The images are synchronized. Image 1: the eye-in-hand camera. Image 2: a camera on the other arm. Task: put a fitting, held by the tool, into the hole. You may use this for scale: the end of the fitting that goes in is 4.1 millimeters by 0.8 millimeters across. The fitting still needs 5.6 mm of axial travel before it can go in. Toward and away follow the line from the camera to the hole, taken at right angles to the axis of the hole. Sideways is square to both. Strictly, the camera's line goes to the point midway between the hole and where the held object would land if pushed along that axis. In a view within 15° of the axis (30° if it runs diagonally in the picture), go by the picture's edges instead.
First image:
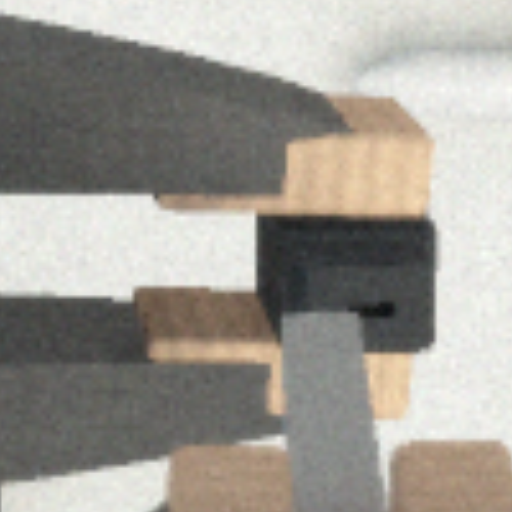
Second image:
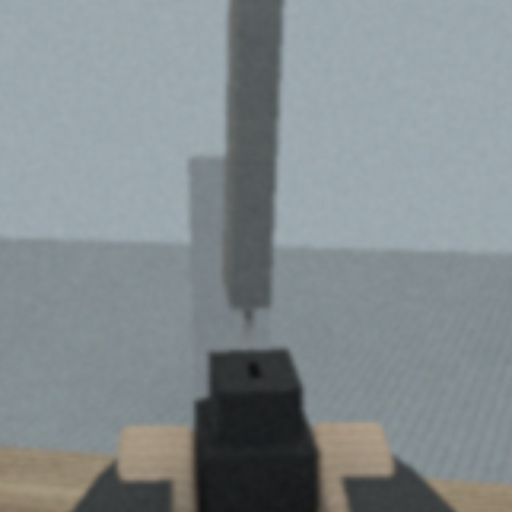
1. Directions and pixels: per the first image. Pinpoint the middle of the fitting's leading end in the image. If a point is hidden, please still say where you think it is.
[317, 315]
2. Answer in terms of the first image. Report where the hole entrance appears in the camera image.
[371, 310]
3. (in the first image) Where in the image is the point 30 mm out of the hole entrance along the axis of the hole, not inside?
[442, 427]
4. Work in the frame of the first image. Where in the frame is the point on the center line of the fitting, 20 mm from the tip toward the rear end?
[325, 397]
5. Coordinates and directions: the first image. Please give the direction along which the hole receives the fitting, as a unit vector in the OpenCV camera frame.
[-0.16, -0.37, 0.91]
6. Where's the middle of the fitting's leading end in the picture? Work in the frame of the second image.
[244, 338]
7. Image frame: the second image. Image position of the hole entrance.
[254, 369]
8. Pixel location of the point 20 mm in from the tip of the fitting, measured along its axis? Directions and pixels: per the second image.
[251, 134]
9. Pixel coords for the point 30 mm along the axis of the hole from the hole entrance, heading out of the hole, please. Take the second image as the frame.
[254, 66]
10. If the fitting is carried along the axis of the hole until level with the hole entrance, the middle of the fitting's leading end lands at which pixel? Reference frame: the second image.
[244, 392]
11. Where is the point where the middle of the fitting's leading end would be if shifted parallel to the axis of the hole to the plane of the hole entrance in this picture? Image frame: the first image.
[307, 296]
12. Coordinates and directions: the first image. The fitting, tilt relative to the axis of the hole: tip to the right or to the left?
Right
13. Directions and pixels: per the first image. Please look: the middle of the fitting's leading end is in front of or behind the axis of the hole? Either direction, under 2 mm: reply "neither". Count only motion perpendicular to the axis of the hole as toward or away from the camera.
In front
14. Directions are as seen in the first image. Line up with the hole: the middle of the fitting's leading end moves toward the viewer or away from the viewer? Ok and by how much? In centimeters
0.43 cm away
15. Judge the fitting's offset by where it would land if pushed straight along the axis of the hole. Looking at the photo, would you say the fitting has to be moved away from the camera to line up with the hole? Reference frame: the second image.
Yes
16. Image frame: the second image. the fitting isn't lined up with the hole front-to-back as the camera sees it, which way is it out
forward, toward the camera
